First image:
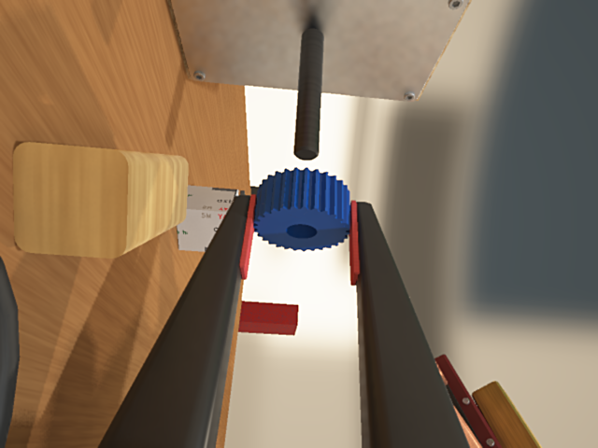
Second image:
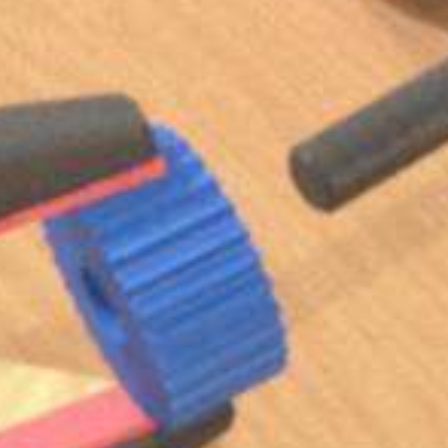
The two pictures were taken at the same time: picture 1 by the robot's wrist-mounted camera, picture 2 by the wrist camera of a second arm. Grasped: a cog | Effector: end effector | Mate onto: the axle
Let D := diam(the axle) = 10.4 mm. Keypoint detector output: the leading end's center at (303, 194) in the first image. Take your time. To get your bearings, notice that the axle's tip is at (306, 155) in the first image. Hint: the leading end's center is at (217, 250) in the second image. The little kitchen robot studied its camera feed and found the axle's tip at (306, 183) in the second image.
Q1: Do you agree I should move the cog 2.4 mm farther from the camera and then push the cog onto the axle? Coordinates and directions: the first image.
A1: No. That move goes the wrong way. Tilt the cog's rear end 6.5 degrees farther from the camera, pivoting on its leading end. Move the cog 2.4 mm closer to the camera. Then push it straight on.
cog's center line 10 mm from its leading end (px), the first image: (302, 217)
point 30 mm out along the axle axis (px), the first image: (302, 225)
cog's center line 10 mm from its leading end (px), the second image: (147, 284)
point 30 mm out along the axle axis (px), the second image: (114, 296)
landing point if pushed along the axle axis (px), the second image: (317, 191)
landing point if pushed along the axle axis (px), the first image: (305, 158)
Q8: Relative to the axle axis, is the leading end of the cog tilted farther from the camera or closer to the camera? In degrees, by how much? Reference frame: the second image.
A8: 5.1 degrees closer
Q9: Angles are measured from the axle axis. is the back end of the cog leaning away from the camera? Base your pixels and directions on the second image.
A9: yes
